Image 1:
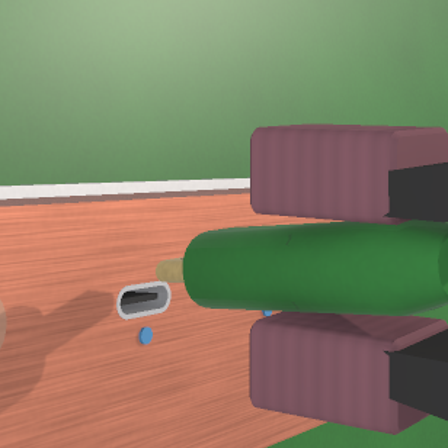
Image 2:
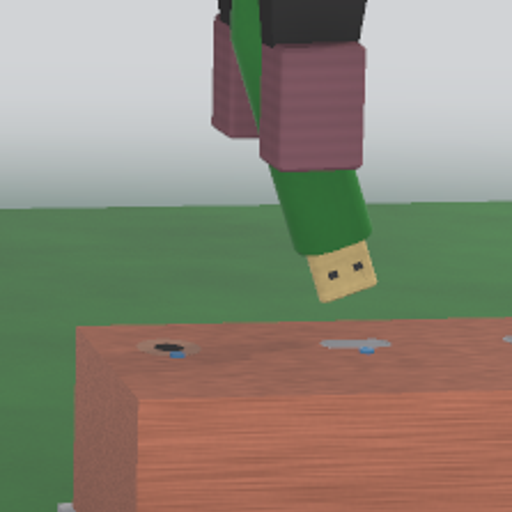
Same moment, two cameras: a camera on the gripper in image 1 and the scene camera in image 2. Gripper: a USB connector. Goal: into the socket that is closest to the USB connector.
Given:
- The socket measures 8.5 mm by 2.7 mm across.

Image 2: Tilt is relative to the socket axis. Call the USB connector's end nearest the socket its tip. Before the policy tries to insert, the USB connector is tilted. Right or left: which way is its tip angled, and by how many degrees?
Right, 18 degrees
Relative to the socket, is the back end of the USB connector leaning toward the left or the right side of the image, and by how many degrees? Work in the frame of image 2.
Toward the left side, 18 degrees
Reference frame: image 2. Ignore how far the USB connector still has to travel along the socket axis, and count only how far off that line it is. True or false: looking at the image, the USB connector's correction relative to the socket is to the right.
True
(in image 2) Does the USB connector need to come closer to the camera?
Yes.
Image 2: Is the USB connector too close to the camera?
No.
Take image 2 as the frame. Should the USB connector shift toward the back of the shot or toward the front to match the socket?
Toward the front
